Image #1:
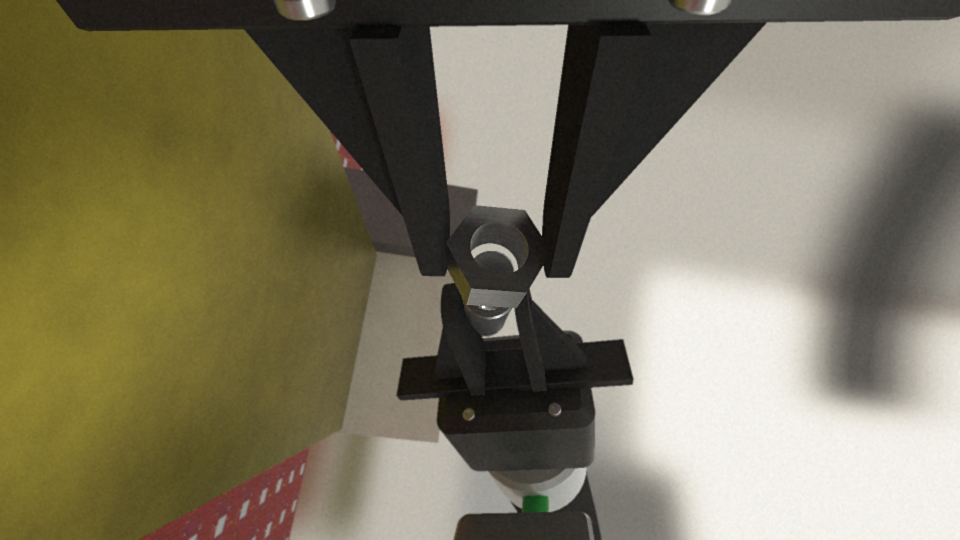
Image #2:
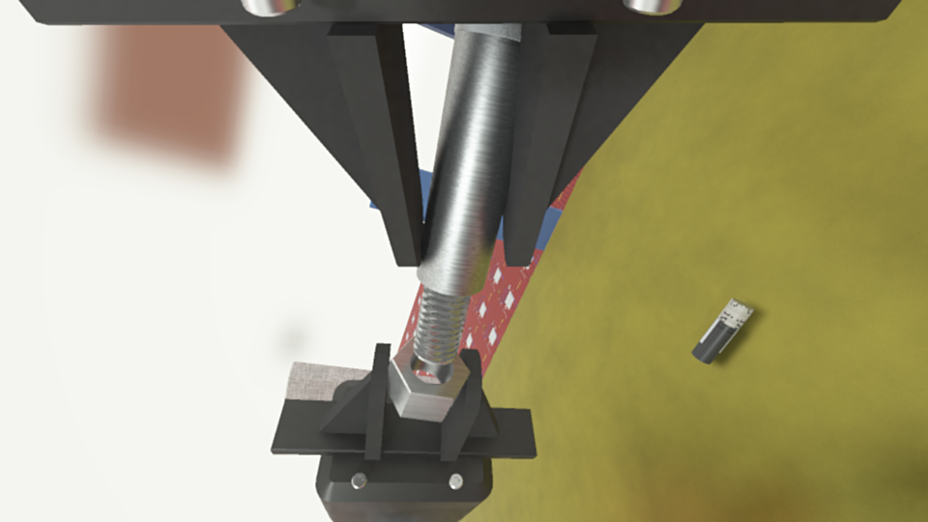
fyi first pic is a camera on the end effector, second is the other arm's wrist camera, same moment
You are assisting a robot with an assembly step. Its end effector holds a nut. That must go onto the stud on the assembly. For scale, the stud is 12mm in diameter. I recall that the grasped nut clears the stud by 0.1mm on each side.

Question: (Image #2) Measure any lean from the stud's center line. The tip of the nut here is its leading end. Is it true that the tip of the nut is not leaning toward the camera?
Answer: No
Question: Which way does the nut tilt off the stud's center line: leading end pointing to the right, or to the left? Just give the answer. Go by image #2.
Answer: right
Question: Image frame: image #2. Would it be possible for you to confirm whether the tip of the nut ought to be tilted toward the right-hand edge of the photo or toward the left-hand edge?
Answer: It ought to be tilted toward the left-hand edge.
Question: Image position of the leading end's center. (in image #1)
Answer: x=491, y=267
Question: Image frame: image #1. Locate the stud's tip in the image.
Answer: x=491, y=273
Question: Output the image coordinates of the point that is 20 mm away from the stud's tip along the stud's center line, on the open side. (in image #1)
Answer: x=494, y=247
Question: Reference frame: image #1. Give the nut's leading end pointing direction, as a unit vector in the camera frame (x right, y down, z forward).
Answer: [-0.13, 0.40, 0.91]
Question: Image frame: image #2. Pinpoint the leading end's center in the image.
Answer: x=432, y=365
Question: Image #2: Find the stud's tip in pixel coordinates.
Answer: x=435, y=350
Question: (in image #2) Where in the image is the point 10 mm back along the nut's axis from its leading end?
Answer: x=422, y=387
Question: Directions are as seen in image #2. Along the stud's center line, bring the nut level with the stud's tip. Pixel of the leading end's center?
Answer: x=435, y=350
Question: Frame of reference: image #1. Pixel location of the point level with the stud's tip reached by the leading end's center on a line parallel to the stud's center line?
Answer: x=491, y=272
